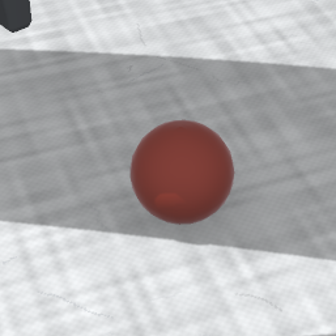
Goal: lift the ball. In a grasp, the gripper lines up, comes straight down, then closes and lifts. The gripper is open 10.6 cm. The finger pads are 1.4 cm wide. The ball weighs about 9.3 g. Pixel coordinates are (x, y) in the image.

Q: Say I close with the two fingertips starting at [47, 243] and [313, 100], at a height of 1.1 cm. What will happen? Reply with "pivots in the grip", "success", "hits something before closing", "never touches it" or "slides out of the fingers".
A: success
